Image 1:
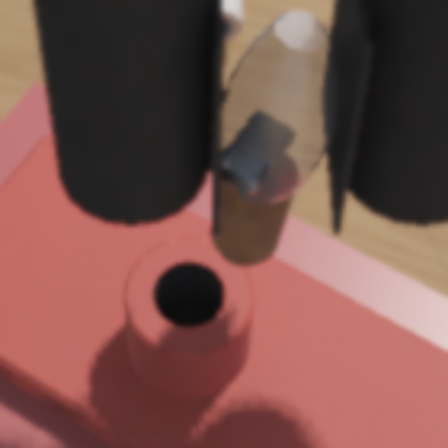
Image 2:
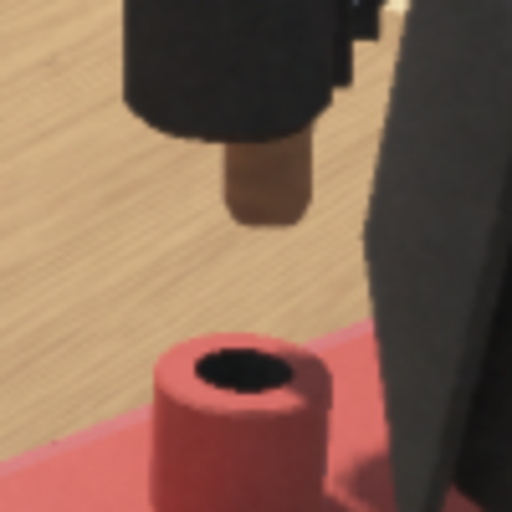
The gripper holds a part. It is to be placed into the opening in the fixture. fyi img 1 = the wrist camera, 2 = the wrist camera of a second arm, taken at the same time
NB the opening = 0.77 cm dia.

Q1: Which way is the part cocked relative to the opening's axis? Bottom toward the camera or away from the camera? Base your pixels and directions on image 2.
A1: toward
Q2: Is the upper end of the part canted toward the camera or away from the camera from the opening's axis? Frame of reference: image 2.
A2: away
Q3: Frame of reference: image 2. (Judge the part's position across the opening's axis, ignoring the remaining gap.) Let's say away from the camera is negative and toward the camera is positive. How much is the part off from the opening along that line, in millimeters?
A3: -5.1 mm
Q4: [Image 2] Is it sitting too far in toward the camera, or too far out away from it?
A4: Too far out away from it
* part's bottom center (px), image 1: [242, 244]
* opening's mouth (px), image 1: [188, 294]
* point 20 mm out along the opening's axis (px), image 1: [188, 193]
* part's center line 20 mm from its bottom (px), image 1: [277, 115]
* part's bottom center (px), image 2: [267, 218]
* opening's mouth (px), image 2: [243, 370]
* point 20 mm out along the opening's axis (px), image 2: [258, 130]
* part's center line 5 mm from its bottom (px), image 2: [268, 156]
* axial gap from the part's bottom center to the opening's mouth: 10.6 mm
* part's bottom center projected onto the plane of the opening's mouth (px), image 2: [259, 341]
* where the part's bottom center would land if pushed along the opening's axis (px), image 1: [238, 294]
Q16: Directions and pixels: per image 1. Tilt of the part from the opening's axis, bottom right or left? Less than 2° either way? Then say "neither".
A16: left
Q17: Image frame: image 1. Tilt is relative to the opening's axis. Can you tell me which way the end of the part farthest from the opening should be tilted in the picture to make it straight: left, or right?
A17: Left
